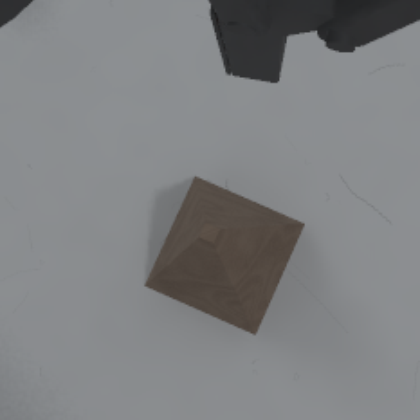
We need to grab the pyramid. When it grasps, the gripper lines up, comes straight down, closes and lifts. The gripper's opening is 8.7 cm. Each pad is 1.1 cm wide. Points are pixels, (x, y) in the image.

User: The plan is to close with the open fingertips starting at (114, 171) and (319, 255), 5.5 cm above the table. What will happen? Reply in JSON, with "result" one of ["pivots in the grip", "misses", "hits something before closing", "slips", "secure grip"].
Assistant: {"result": "secure grip"}
